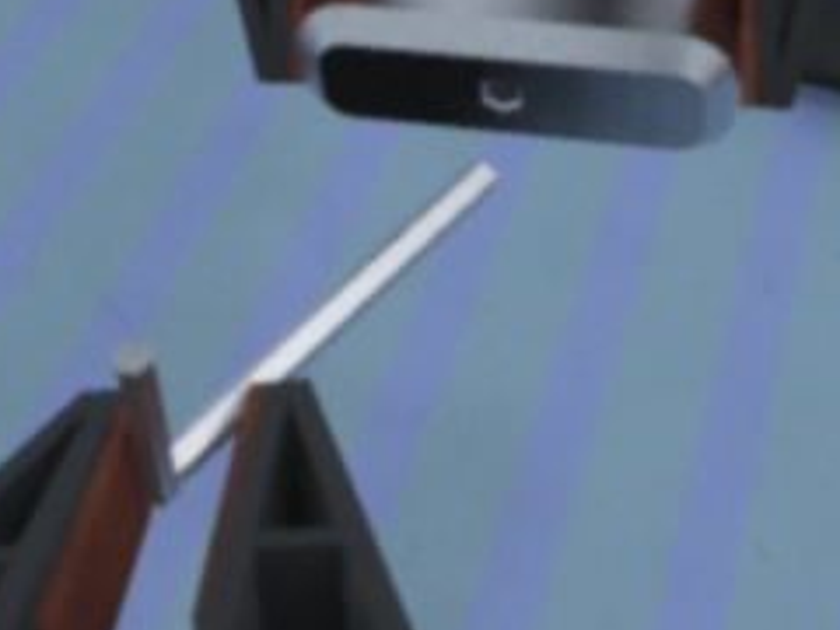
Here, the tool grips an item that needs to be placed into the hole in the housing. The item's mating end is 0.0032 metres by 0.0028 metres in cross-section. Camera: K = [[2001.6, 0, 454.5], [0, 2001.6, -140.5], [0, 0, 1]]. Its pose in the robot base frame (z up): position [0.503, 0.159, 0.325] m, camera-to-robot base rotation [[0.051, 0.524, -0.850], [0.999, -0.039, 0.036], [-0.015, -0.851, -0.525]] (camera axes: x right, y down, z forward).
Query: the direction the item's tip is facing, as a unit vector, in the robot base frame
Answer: [-0.73, 0.67, 0.08]
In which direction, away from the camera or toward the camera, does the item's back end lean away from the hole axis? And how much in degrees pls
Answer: Away, 5 degrees
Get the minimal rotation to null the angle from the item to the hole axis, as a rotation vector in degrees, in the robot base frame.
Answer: [3, 0, 28]
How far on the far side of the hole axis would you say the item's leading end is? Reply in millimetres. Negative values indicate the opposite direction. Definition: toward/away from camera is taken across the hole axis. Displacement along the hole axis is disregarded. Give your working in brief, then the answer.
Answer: Tip at [485, 174], hole at [502, 94]
Gap along the axis ≈ 8.9 mm
Pushed straight in, it lands at [502, 102]
Its miss has a component of 8.6 px away from the camera
Scale that way ≈ 7.81 px/mm
Offset = 8.6 / 7.81 = 1.1 mm
Answer: 1.1
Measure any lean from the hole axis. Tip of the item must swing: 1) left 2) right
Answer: 1
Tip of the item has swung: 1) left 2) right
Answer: 2
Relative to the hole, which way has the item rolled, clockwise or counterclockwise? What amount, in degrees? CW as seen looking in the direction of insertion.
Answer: Unclear from this view: probably between 20 degrees clockwise and 13 degrees counterclockwise. A closer look or another angle would help.
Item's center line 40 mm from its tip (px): [152, 482]
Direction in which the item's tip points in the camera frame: [0.63, -0.48, 0.60]
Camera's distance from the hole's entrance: 18.2 cm
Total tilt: 29 degrees
